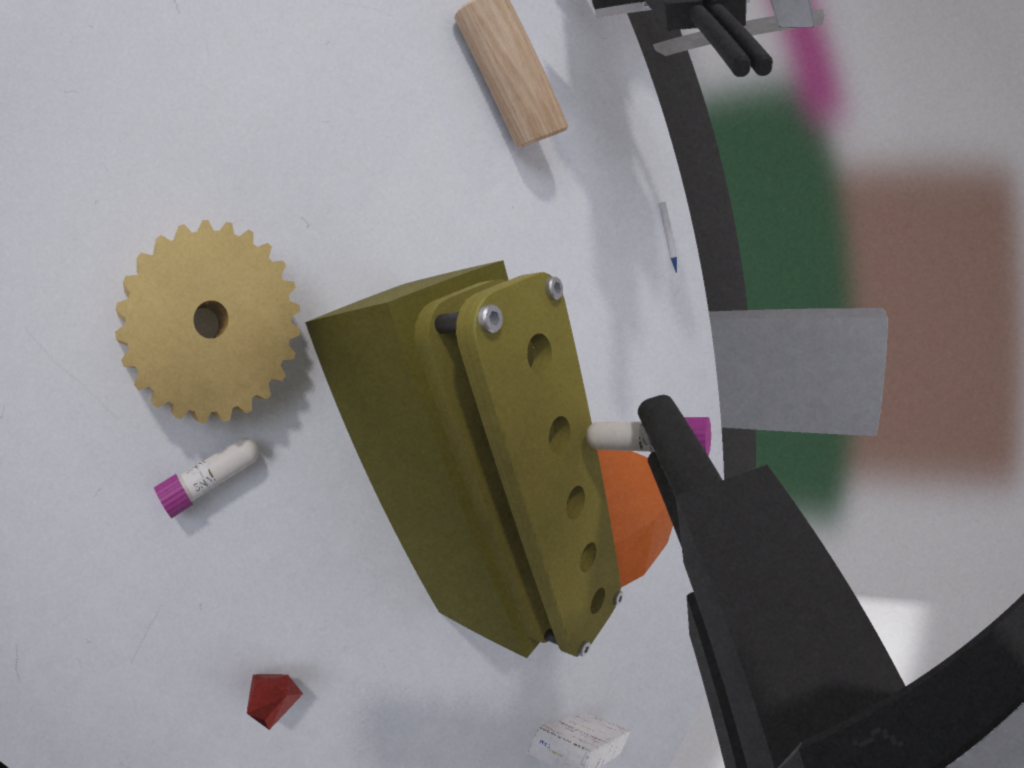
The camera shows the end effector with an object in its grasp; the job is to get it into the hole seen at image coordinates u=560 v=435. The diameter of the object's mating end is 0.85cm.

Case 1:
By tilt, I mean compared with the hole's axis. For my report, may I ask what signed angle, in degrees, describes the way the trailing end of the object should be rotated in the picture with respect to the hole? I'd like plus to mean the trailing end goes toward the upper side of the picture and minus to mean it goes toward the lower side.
-4°

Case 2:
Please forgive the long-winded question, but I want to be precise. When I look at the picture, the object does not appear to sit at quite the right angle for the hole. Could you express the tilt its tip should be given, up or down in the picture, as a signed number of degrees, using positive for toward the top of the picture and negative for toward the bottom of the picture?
+4°

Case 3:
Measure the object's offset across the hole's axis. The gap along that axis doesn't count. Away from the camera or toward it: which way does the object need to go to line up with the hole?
toward

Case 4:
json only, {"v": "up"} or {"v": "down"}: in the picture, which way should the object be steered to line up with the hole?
{"v": "down"}

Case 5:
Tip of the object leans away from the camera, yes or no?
No

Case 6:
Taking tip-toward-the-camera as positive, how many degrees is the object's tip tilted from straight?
5 degrees

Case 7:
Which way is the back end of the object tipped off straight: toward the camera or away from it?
The back end is tipped away from the camera.
